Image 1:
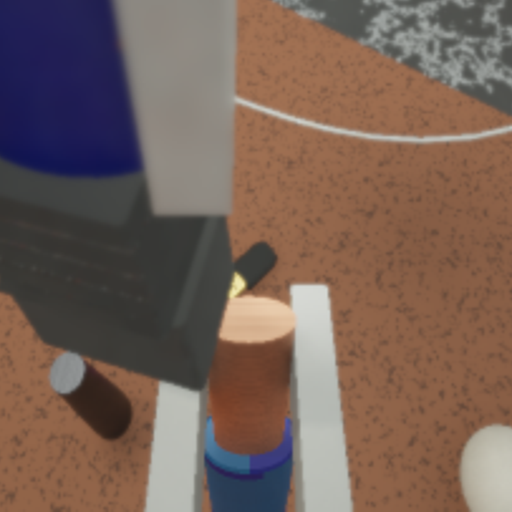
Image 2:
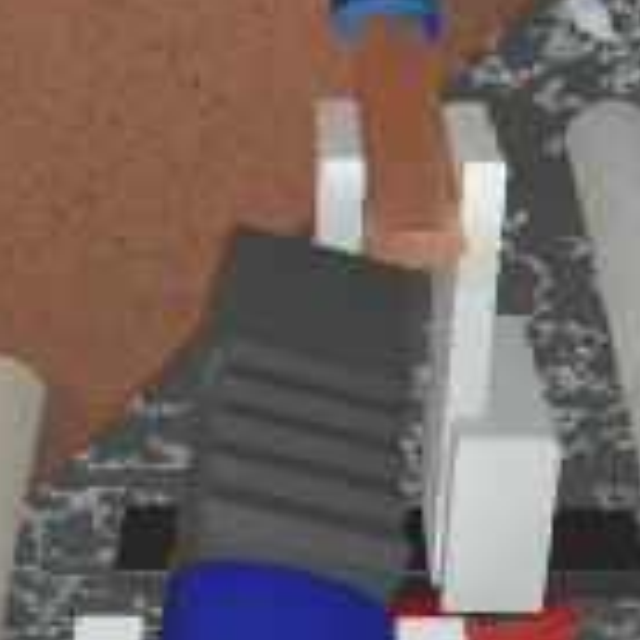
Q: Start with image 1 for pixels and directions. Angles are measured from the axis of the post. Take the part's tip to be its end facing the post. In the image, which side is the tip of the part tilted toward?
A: Right
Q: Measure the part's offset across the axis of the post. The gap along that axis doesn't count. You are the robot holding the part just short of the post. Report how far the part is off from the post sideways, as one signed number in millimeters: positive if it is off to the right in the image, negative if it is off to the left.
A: -15.6 mm
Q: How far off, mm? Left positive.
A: 15.6 mm
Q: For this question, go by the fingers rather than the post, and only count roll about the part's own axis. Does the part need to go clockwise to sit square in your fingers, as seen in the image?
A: No
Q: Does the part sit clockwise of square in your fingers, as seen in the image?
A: Yes
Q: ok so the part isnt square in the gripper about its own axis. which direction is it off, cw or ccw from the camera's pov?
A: cw
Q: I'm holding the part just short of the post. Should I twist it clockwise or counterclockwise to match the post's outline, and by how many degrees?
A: Counterclockwise, 15 degrees.
